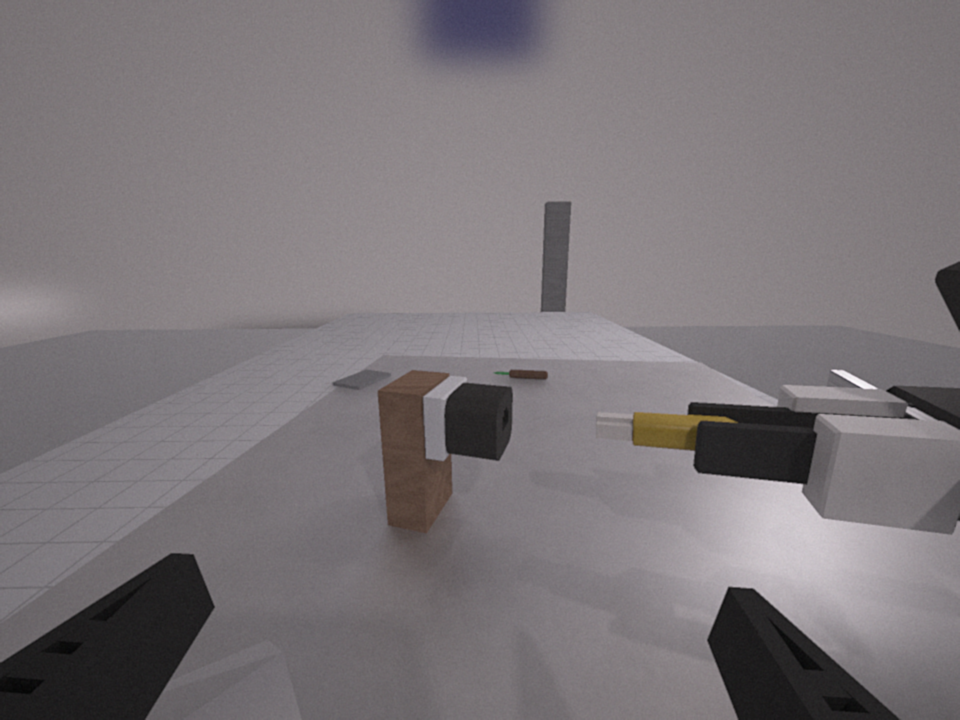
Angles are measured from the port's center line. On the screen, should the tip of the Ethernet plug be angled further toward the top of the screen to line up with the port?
Yes
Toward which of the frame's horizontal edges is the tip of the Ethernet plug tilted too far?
Toward the bottom edge
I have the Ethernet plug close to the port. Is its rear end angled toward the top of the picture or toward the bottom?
Top
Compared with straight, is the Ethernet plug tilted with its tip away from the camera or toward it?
It's tilted with its tip away from the camera.
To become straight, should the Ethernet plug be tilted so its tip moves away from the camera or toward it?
It should be tilted so its tip moves toward the camera.
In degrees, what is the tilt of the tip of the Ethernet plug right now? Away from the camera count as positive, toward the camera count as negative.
+5.6°
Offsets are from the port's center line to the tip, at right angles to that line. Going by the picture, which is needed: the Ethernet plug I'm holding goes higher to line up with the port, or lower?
lower
